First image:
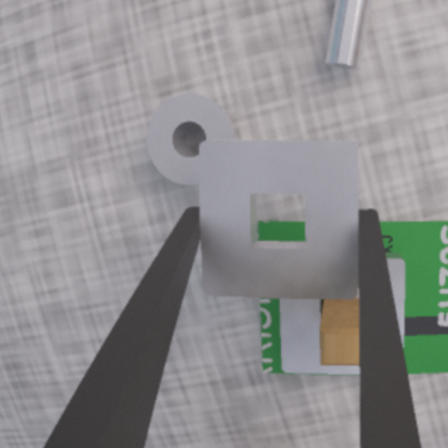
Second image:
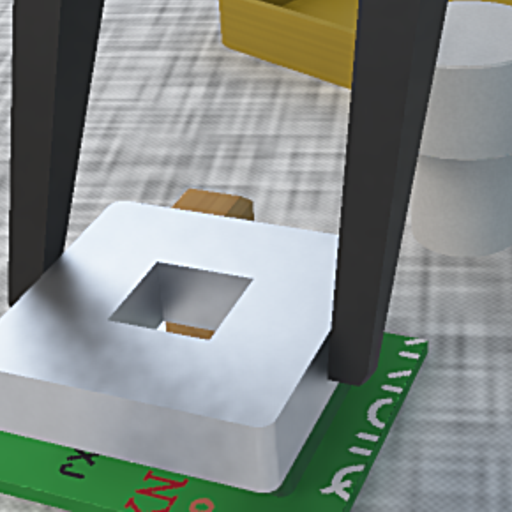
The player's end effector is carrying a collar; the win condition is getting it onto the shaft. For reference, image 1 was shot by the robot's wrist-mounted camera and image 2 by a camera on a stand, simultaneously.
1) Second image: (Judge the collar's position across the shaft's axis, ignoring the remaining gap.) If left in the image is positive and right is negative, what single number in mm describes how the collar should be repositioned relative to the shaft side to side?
-4.6 mm
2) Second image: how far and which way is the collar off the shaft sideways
4.6 mm left
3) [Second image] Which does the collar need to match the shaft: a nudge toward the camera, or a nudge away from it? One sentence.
It needs a nudge away from the camera.
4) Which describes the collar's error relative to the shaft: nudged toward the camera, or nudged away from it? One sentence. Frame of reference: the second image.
It's nudged toward the camera.
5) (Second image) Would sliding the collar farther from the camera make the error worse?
No
